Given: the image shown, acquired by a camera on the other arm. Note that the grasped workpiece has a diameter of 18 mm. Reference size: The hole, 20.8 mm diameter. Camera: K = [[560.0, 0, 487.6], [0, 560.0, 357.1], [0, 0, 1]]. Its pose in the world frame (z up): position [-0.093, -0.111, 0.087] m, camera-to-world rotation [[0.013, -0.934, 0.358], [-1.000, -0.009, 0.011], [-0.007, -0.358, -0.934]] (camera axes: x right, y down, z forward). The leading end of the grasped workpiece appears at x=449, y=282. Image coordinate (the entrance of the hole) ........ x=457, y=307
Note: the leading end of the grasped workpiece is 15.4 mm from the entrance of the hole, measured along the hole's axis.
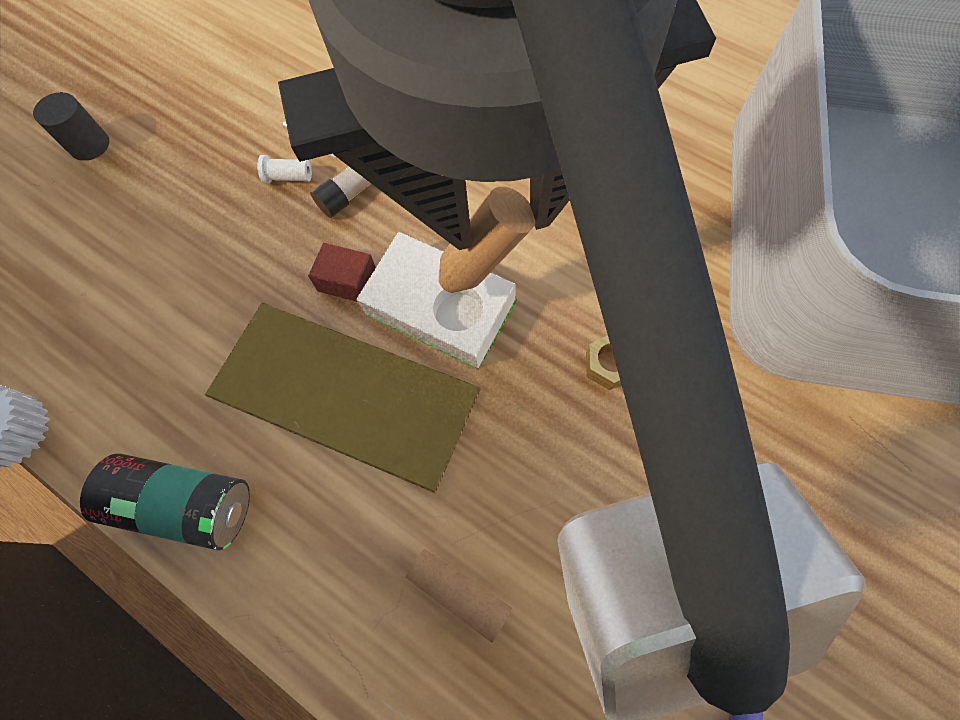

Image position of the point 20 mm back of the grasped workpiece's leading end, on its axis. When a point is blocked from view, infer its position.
x=473, y=254

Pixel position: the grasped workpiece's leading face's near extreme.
x=451, y=292

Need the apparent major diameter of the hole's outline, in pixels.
50 px

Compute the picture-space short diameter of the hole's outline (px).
46 px

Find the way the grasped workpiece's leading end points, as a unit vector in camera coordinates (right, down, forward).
[-0.49, 0.40, 0.78]

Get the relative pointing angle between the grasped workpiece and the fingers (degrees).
33°

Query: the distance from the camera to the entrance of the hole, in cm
23.4 cm

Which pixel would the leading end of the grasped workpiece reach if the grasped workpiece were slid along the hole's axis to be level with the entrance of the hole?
x=453, y=298

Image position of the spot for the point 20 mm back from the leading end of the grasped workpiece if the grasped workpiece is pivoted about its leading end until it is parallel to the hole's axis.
x=443, y=258

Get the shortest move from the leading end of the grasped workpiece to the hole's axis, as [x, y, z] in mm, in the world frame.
[-4.3, -2.1, -0.2]

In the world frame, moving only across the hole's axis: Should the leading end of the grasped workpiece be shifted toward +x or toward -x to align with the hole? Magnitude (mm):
-x, 4 mm

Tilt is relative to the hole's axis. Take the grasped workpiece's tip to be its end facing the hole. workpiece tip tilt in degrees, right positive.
-33

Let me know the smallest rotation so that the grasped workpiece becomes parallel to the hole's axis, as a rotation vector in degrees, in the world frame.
[-31, -9, -2]

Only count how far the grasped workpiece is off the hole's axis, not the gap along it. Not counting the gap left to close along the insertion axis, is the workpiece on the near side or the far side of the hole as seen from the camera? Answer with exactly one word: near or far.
far

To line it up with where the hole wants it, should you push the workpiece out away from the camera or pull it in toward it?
Pull in
